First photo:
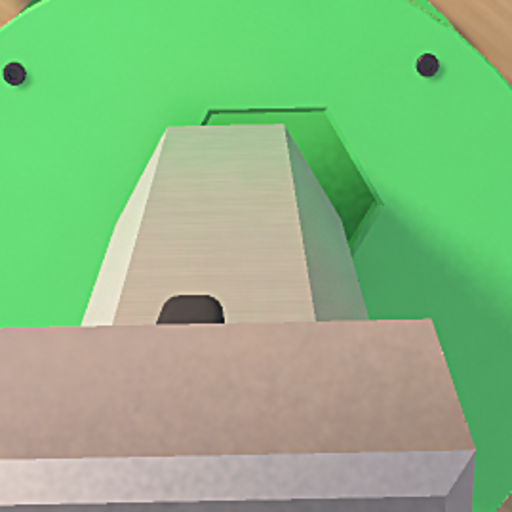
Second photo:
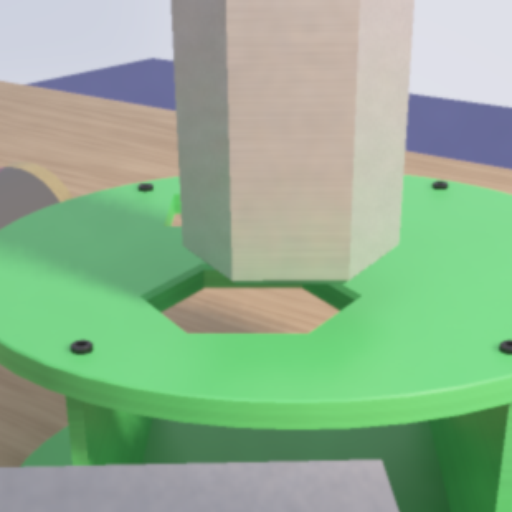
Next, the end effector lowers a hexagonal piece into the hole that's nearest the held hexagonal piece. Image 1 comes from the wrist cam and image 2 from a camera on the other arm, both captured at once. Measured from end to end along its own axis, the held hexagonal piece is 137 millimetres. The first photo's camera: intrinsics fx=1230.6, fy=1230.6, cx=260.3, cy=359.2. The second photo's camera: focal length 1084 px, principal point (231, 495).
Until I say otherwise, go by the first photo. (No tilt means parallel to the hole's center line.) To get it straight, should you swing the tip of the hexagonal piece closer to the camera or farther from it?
closer

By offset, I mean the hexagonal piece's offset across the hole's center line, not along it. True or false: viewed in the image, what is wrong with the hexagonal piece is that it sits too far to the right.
False
